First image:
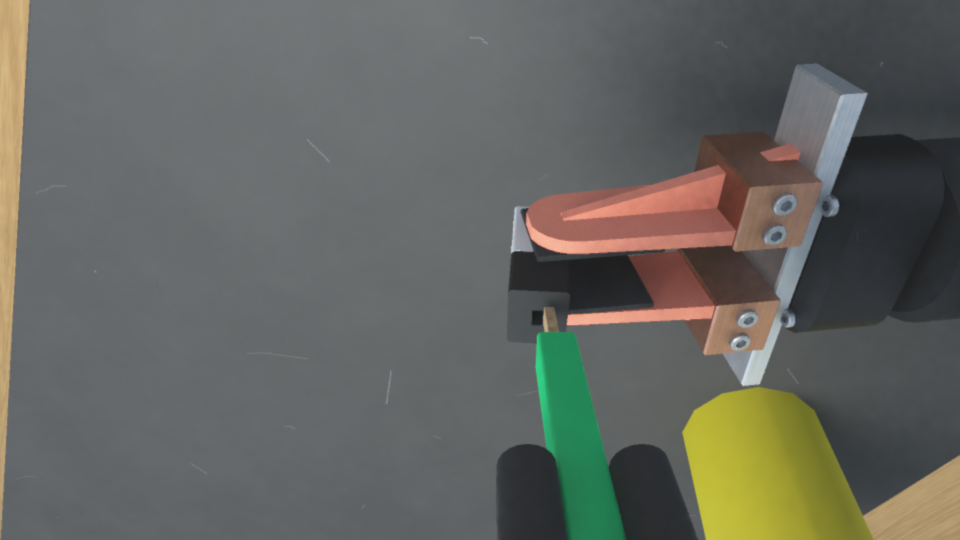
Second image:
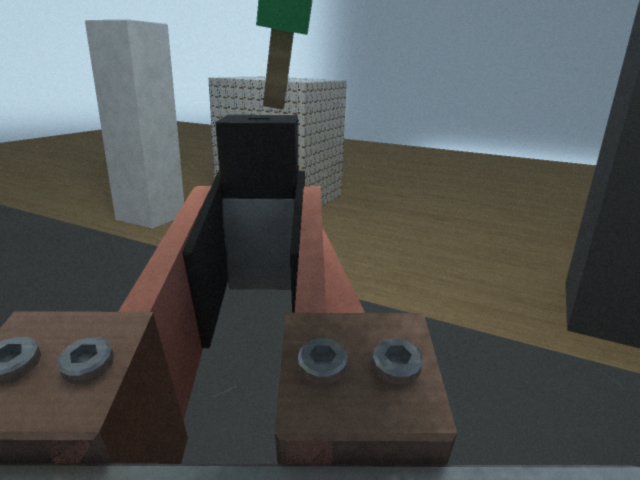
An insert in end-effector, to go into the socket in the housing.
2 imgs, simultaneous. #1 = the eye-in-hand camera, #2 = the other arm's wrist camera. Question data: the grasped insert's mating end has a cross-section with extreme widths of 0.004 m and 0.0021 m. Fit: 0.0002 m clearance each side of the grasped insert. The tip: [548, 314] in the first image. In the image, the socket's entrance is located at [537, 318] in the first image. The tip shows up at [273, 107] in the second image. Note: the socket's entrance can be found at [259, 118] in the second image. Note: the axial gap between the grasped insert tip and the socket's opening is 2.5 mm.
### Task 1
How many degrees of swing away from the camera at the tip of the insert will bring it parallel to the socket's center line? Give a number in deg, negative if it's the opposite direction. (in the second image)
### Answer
-6.0
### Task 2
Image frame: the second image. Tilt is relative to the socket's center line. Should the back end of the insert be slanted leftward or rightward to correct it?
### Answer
It should be slanted leftward.
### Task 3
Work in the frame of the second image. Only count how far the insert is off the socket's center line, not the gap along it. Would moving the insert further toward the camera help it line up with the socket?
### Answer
No
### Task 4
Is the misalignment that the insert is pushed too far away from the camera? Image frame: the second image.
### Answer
No
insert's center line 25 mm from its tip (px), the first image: [562, 386]
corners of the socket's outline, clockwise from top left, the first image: [532, 310], [543, 310], [542, 325], [531, 325]
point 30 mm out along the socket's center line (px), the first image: [535, 424]
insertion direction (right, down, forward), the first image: [0.09, -0.59, 0.80]
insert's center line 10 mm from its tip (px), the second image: [280, 52]
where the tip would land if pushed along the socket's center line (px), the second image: [274, 120]
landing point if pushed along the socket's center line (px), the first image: [548, 307]
